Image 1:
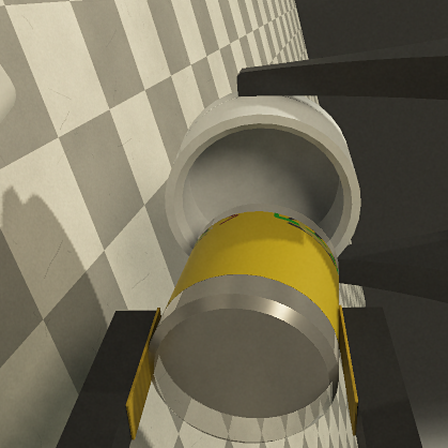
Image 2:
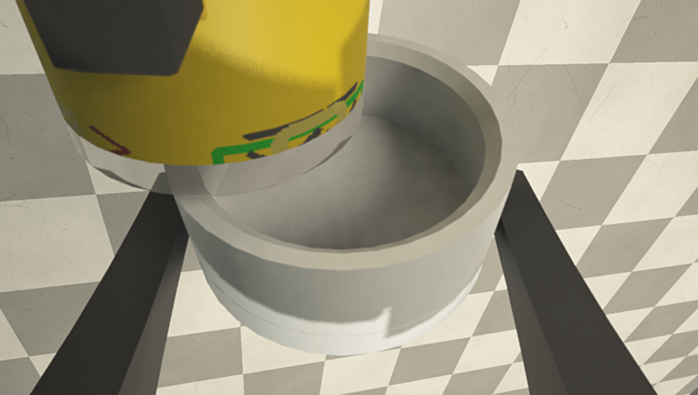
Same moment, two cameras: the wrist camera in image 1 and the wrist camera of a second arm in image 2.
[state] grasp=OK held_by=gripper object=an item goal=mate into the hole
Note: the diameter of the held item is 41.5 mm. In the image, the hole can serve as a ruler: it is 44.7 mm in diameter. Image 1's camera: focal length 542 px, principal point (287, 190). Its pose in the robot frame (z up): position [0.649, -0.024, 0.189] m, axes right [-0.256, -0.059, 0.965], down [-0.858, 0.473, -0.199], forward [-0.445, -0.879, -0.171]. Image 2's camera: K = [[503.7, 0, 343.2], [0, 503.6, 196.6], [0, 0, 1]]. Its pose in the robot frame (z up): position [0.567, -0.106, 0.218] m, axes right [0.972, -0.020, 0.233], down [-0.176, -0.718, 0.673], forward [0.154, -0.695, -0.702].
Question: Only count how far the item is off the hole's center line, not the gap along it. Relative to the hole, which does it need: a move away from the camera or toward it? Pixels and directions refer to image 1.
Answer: toward
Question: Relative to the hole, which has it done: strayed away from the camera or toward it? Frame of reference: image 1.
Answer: away
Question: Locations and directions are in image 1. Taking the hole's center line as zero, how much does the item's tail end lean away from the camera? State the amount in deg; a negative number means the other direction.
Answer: -2
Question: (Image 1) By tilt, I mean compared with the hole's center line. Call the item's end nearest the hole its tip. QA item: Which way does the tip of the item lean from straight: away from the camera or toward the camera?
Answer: The tip leans 2° away from the camera.
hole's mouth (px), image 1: (263, 207)
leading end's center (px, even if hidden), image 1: (265, 265)
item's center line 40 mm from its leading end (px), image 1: (243, 366)
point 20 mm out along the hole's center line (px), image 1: (261, 247)
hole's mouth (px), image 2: (340, 123)
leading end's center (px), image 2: (224, 112)
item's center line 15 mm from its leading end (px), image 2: (209, 15)
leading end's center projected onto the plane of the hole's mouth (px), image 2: (226, 123)
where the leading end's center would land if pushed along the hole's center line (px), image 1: (265, 261)
